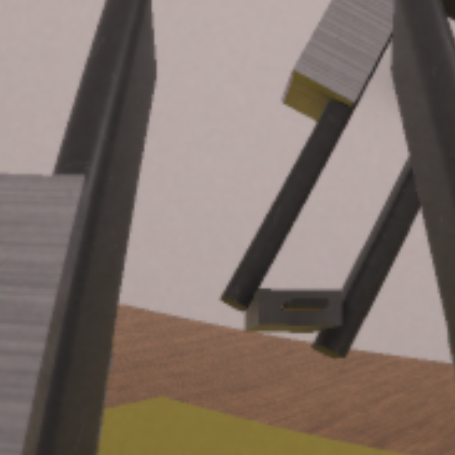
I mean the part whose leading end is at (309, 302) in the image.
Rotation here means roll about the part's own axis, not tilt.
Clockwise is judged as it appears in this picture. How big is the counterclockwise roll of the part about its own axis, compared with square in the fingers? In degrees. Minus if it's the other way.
+27.4
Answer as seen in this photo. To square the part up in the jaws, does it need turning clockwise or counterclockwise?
clockwise
